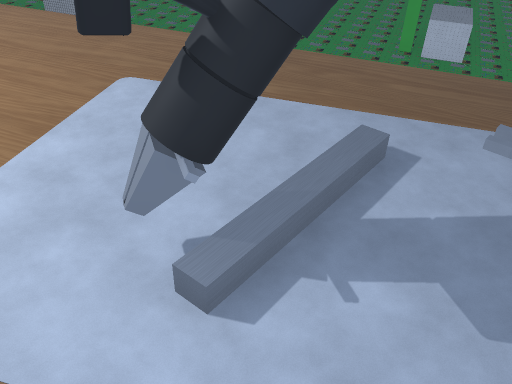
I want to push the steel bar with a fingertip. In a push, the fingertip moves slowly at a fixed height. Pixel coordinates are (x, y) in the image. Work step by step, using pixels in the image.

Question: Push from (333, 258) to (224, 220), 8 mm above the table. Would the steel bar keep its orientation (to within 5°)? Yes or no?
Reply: Center of mass: (300, 199)
Looking along the push, its line passes 52 mm left of the center of mass.
Pushing on the left turns it clockwise.
Answer: No
